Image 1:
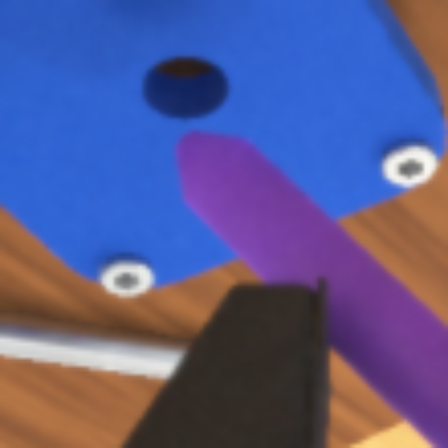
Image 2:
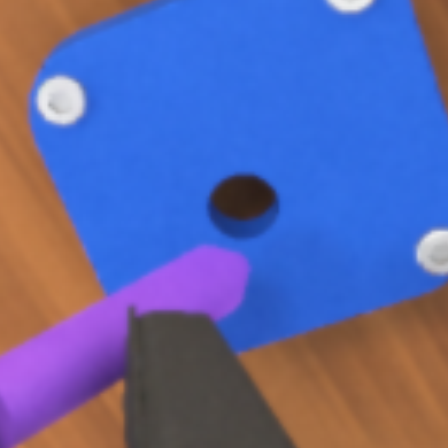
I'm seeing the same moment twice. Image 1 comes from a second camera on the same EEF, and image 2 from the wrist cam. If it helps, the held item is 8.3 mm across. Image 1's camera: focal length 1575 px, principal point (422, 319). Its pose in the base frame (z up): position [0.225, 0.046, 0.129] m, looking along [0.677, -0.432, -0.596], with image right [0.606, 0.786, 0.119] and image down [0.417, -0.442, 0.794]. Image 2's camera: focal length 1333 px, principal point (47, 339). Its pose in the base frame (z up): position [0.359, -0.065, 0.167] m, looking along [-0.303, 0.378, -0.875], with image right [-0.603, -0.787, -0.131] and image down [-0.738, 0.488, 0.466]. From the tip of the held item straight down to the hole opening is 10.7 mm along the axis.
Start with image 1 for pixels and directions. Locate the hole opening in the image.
(185, 88)

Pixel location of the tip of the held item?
(189, 145)

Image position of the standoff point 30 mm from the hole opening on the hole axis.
(195, 328)

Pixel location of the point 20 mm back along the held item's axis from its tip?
(319, 270)

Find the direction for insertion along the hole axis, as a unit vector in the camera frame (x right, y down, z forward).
[-0.12, -0.79, 0.60]

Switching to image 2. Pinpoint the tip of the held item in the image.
(237, 265)

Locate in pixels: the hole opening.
(243, 206)

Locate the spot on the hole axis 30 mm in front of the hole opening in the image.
(242, 317)

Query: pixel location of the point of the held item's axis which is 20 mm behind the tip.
(132, 327)

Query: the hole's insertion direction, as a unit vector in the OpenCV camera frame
[0.13, -0.47, 0.88]

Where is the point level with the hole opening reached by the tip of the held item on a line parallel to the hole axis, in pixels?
(238, 229)

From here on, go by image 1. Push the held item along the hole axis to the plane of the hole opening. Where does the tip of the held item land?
(186, 66)

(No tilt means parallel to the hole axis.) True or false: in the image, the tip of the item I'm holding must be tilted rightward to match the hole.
True

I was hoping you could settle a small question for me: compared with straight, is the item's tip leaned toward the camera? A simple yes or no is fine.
No

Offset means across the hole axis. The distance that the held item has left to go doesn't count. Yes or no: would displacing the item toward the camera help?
No

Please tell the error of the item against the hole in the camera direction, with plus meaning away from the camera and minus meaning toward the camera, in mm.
-3.1 mm

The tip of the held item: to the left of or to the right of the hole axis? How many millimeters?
0.1 mm right

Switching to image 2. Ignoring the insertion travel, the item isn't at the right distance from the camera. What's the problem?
It's too far from the camera.
